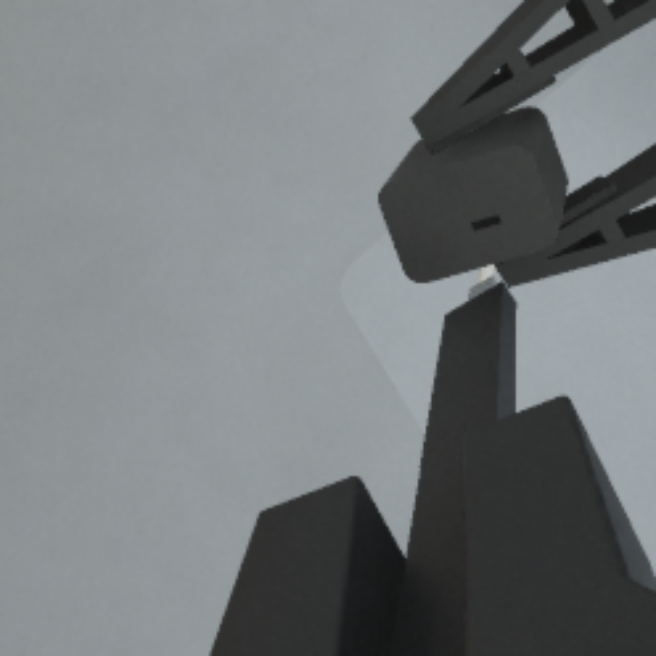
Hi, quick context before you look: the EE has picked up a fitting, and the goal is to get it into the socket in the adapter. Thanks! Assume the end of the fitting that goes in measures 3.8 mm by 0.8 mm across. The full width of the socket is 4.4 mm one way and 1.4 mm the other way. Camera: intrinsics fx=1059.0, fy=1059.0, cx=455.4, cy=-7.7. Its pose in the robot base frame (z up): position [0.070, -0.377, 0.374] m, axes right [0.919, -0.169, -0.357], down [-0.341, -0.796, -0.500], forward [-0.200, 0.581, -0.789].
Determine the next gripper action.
Swing the fitting's tail end 5° left and 2° farther from the camera, pivoting on its tip. Twist it 13° clockwise, as seen from its tail end. Shift the fitting 3 mm left and 5 mm closer to the camera. Then guide it straight in.
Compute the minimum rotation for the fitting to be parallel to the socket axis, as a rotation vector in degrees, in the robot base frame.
[-2, -4, -4]
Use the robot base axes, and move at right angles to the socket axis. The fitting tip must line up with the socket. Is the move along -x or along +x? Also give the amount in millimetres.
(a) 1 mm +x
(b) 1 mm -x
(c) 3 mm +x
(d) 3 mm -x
a
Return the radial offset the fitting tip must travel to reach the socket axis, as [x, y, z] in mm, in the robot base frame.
[1.2, 4.1, 3.5]
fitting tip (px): (482, 284)
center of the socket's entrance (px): (486, 223)
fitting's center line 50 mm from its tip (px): (463, 502)
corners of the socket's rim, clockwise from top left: (470, 222), (498, 214), (501, 223), (473, 231)
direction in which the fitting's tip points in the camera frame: [0.06, -0.13, 0.99]
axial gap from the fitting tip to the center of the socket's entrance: 9 mm
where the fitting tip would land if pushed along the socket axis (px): (491, 259)
